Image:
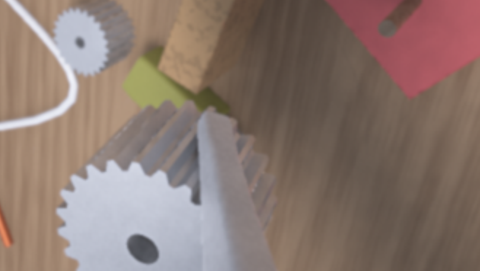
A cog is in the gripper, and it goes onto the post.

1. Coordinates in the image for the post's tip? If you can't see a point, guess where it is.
[386, 28]
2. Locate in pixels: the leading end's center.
[192, 177]
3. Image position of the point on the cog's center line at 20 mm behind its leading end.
[143, 248]
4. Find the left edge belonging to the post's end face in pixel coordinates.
[377, 27]
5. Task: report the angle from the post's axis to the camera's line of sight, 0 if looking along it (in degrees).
22°
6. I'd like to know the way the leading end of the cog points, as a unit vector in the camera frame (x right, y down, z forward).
[0.41, -0.37, 0.83]
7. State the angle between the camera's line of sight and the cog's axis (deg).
41°
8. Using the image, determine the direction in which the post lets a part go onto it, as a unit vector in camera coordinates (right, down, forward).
[0.54, -0.30, 0.78]
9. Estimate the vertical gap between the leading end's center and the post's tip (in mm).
90.8 mm
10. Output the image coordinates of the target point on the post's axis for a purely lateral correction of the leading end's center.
[244, 179]
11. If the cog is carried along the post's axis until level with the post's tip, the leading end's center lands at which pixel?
[350, 32]
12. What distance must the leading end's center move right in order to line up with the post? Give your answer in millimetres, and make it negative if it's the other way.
9.9
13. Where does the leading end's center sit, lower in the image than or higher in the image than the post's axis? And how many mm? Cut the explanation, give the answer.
Lower, 3.1 mm
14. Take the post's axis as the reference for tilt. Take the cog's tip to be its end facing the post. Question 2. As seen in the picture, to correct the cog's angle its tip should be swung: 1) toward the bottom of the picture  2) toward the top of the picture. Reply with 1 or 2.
1
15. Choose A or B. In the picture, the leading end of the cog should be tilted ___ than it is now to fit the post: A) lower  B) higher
A
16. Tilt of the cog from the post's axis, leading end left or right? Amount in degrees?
Left, 8°
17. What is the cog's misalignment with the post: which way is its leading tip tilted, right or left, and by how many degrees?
Left, 8 degrees
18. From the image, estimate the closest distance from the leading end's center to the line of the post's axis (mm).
10.4 mm
